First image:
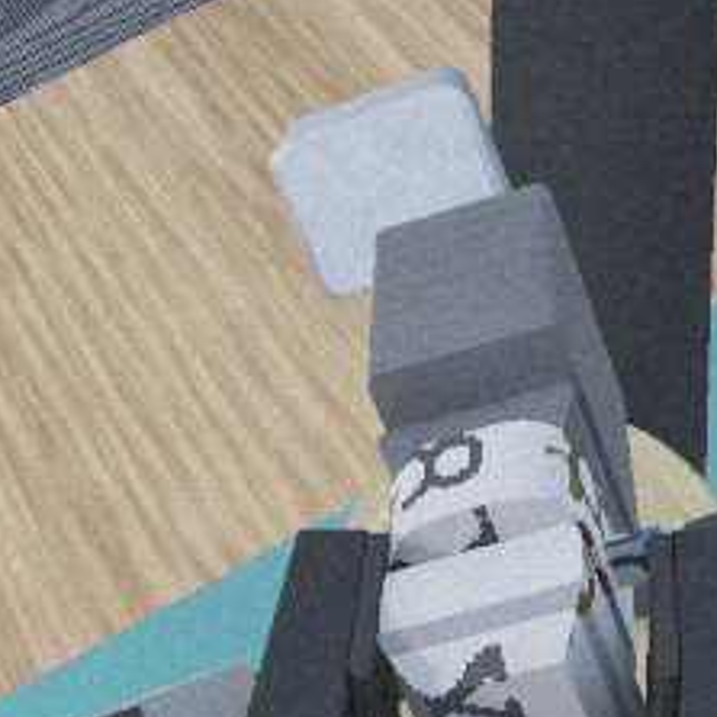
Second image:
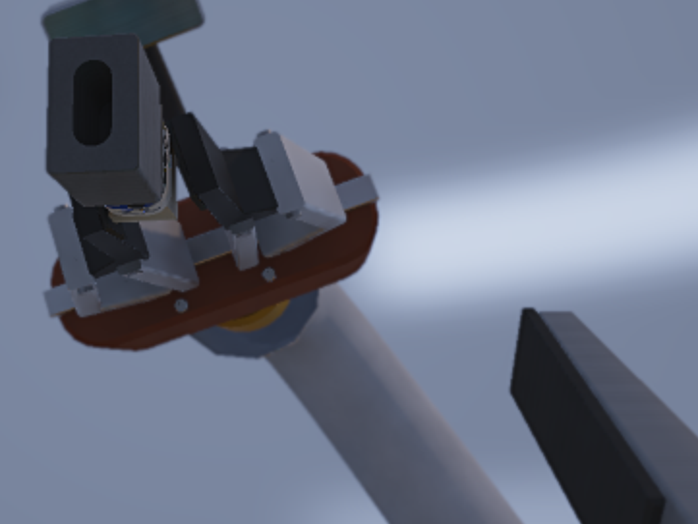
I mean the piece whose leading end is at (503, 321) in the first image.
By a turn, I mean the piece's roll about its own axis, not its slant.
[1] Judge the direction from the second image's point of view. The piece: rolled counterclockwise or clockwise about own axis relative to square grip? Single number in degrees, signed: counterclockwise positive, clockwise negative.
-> -17
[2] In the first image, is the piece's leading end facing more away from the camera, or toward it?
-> away
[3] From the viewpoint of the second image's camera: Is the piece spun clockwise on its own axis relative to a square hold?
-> yes
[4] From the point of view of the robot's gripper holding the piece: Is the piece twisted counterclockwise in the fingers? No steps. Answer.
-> yes
